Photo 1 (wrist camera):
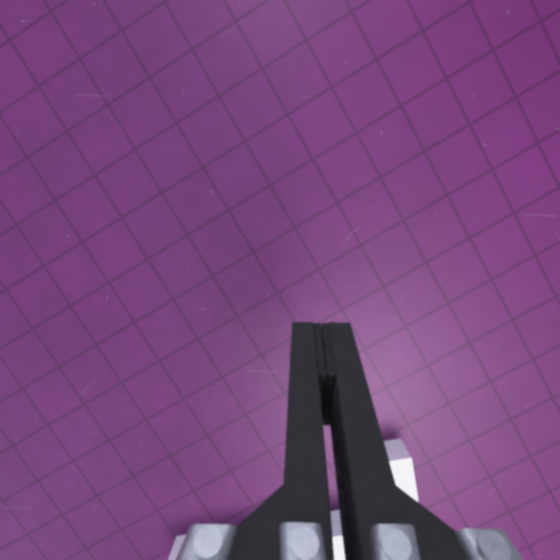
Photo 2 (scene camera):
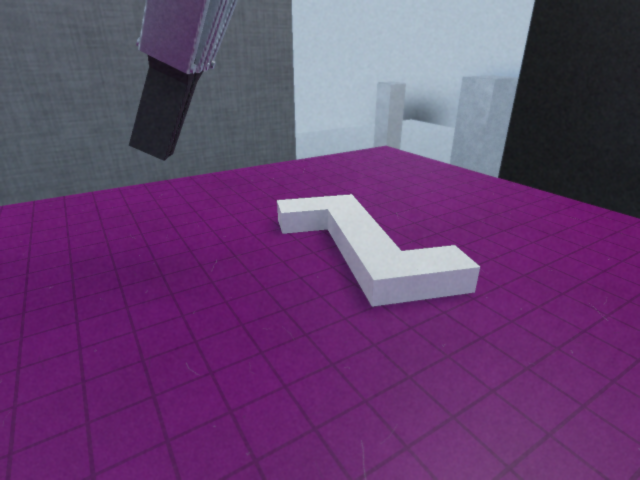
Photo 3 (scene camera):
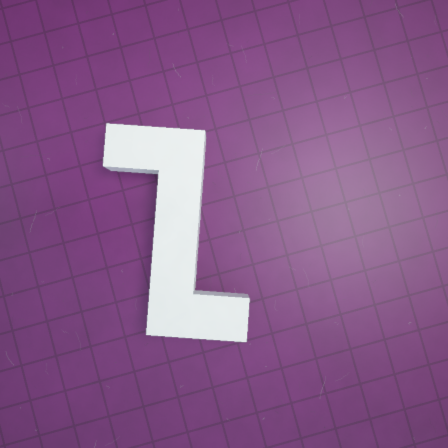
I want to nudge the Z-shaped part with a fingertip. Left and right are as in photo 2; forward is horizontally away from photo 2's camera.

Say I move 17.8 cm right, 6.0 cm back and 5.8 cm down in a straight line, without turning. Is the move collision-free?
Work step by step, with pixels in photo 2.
Path of the gripper's tip: (151, 149) to (468, 287)
Height above the table: 6.7 cm to 0.9 cm
After 15.6 cm, a finger hits the Z-shaped part at (416, 270).
Answer: No.
